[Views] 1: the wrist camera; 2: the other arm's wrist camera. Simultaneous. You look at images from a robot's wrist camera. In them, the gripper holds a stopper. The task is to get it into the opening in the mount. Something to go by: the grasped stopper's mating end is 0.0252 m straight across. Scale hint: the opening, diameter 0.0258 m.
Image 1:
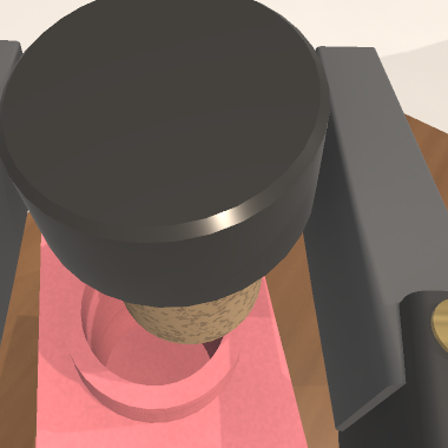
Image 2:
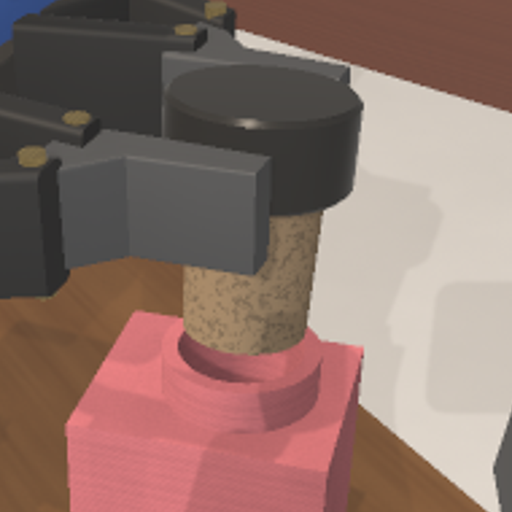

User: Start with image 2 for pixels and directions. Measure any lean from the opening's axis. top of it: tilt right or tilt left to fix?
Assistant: left

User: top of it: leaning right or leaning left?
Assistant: right

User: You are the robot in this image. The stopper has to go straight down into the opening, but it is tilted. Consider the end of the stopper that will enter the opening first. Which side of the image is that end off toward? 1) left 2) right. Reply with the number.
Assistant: 1

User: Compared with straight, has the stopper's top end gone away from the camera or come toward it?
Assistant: Away

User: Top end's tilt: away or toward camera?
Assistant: away

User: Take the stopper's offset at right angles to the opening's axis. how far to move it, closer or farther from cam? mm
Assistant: farther, 6.4 mm

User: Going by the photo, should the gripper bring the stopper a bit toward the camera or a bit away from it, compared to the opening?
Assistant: A bit away from the camera, 6.4 mm.
